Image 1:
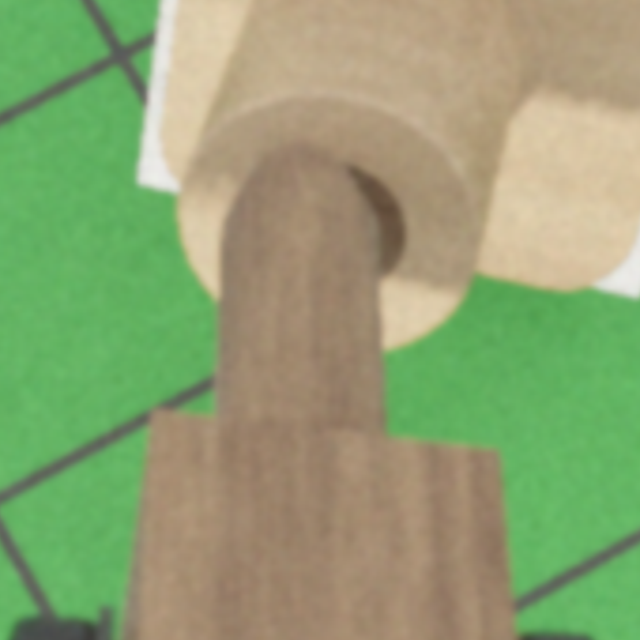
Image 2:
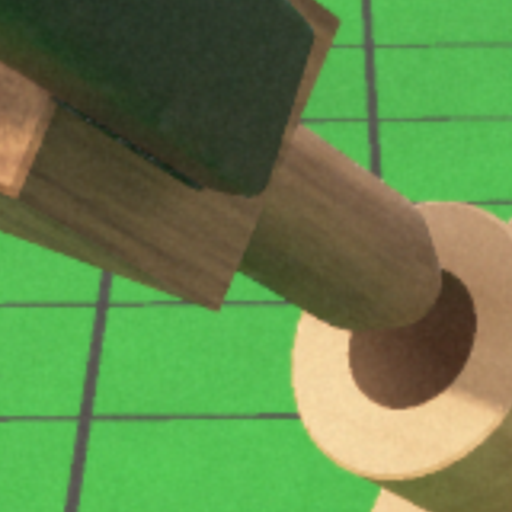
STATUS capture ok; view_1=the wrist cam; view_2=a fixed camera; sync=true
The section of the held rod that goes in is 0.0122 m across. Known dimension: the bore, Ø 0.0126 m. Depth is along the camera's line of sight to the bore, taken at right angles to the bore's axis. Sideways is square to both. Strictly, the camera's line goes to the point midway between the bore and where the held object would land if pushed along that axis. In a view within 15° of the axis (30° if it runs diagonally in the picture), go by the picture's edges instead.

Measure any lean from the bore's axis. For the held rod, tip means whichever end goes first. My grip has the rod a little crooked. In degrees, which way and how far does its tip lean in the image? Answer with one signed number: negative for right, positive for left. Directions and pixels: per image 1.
10°

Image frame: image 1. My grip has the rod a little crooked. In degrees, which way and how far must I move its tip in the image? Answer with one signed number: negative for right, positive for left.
-10°
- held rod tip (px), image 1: [299, 184]
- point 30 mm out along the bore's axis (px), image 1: [259, 452]
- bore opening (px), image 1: [328, 228]
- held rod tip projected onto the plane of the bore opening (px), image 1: [301, 178]
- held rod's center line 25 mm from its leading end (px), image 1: [300, 383]
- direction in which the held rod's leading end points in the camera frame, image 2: [0.45, 0.29, 0.84]
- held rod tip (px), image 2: [399, 282]
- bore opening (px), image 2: [411, 337]

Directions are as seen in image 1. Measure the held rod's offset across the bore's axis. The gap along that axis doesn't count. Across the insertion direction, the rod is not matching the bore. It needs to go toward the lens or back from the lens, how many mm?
Back from the lens, 3.6 mm.
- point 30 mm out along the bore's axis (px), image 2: [201, 211]
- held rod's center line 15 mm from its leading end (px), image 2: [322, 232]
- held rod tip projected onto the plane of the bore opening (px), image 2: [404, 285]
